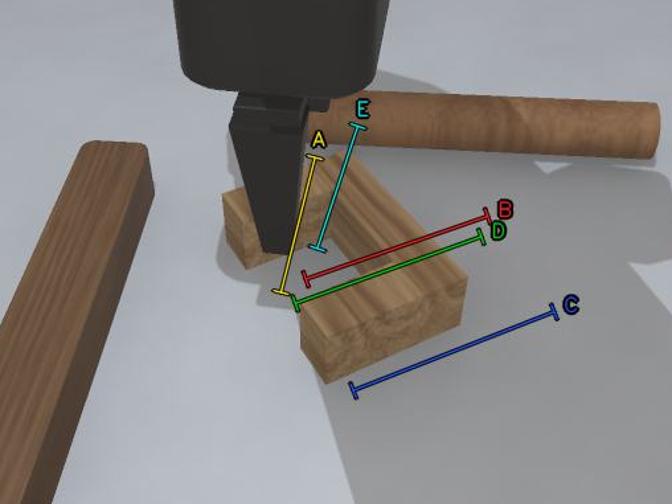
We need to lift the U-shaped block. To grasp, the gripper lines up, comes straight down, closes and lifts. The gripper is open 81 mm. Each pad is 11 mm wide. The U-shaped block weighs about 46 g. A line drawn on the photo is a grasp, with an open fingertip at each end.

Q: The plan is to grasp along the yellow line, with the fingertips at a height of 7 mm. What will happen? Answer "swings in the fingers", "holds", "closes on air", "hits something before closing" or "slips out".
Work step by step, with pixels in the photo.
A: Open fingertips: [281, 292] and [315, 157]
Way in: clear.
The fingers overlap it by 18 mm from their tips.
Width at the pads: 33 mm
Once gripped, the pads press on it head-on.
Weight: about 46 g
Center of mass: [350, 252], 33 mm horizontally from the middle of where it's gripped
The pads can hold that.
Answer: holds
